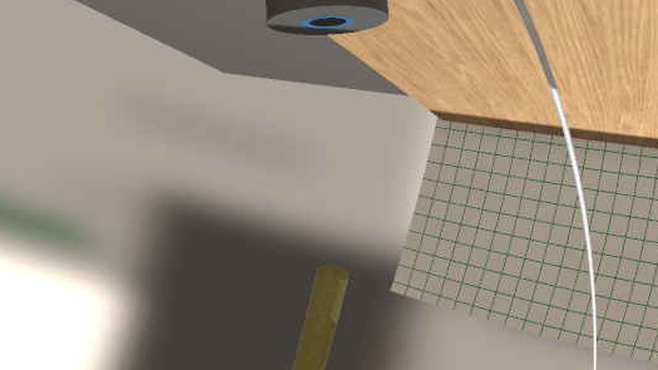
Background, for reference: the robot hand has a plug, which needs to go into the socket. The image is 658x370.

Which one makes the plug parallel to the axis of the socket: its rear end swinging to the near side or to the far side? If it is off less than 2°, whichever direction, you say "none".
near side

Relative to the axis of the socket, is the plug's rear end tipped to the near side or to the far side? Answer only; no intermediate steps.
far side

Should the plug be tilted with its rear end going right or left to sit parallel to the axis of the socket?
right

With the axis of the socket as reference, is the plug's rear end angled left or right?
left

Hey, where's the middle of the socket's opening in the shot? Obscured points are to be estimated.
(327,21)

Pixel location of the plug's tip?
(333,268)

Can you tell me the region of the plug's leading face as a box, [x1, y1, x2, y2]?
[322, 264, 344, 273]

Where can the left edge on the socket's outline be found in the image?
(309,22)

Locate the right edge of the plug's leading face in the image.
(345,270)

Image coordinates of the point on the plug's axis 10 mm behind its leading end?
(316,340)

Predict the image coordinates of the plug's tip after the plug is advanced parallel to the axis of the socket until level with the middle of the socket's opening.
(329,24)
